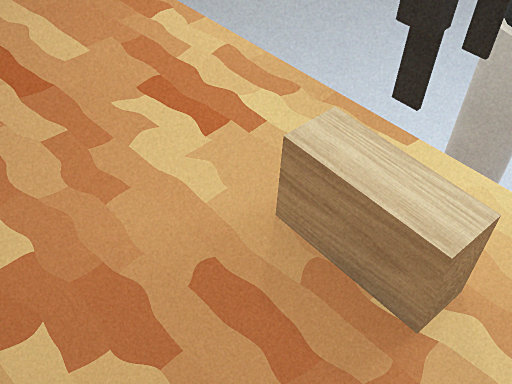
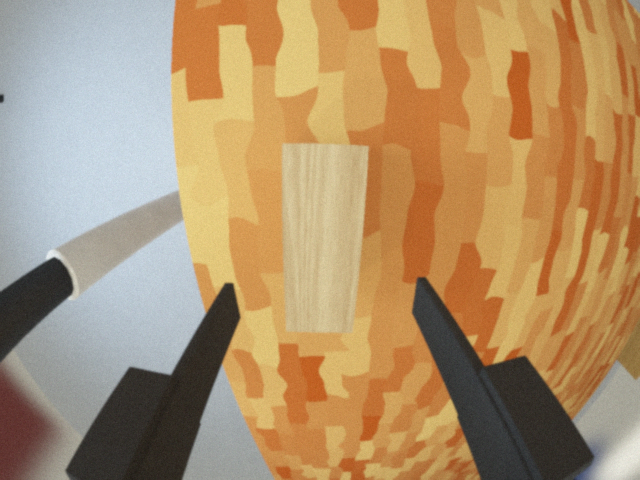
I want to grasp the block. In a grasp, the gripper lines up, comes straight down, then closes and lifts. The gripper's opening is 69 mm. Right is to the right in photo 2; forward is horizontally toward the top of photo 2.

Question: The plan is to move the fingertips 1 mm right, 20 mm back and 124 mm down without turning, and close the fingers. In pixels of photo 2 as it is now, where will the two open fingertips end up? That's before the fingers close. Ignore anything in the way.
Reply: [282, 238] and [365, 236]

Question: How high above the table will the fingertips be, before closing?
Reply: 54 mm

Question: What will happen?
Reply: It's held firmly, and lifts cleanly.

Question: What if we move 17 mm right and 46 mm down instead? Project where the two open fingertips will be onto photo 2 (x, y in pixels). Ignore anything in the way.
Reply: [292, 254] and [417, 249]

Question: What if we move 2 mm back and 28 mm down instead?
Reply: [253, 272] and [395, 267]
